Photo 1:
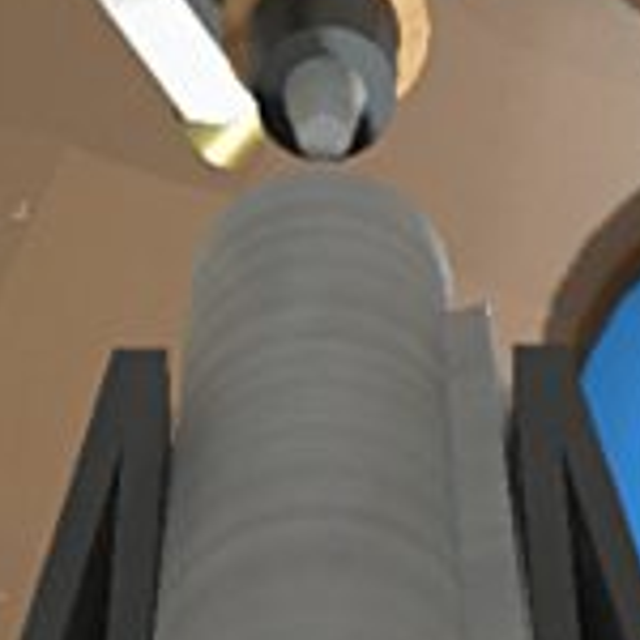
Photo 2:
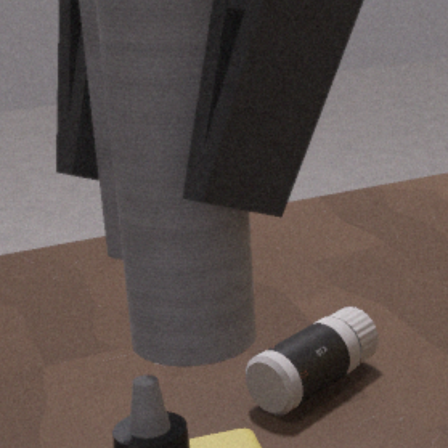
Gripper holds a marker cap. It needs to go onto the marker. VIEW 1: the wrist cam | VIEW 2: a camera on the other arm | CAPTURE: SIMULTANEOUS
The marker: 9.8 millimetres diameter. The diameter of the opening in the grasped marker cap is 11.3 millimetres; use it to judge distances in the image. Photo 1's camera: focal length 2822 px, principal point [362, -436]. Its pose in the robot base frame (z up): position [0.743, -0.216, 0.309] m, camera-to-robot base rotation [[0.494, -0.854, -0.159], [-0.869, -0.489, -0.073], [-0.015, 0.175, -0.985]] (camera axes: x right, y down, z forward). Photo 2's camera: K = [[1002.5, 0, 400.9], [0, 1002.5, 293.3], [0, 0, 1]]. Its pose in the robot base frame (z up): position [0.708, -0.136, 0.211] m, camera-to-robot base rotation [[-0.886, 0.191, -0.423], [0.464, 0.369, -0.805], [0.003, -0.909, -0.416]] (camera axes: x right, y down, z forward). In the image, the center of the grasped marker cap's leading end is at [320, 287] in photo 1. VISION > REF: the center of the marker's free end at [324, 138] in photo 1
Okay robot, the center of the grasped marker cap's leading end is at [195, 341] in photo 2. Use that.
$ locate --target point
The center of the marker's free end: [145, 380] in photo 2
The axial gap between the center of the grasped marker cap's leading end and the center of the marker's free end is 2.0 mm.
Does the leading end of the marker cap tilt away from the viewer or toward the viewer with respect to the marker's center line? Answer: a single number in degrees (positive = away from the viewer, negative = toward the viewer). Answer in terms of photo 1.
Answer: 0
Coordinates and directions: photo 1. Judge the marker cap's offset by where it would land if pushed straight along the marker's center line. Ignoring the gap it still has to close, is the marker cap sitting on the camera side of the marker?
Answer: No
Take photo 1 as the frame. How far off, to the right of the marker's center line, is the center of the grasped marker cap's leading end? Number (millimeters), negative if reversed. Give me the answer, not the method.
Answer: -0.2
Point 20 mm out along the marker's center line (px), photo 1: [323, 298]
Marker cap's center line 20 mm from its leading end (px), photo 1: [319, 467]
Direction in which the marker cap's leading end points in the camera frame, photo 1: [-0.01, -0.22, 0.98]
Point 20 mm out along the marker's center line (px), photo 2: [128, 220]
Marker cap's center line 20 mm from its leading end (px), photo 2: [182, 186]
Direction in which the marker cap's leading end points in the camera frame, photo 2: [0.00, 0.93, 0.37]
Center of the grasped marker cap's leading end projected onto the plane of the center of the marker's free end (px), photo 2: [196, 355]
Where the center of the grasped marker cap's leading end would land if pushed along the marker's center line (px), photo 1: [320, 272]
